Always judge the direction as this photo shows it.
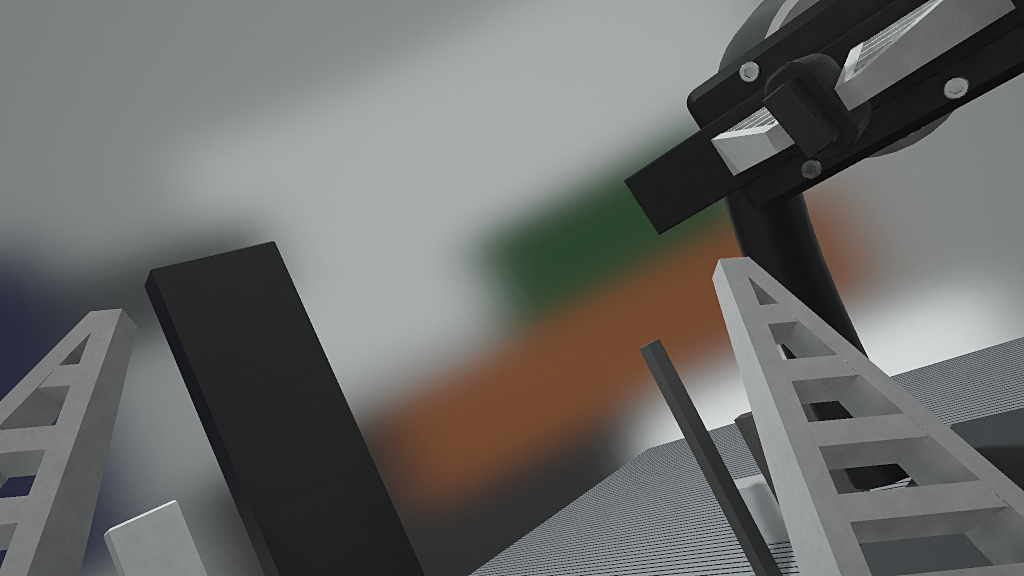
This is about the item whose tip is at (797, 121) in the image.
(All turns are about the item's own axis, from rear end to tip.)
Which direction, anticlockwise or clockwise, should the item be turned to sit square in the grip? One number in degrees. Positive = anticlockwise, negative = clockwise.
-7
